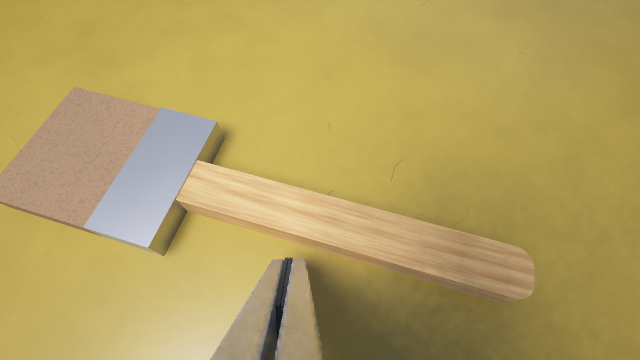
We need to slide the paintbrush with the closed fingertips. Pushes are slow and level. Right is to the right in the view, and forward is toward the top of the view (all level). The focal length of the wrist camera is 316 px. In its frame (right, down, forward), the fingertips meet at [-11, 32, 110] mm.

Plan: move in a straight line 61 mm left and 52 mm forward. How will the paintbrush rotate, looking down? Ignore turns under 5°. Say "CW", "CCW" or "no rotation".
no rotation
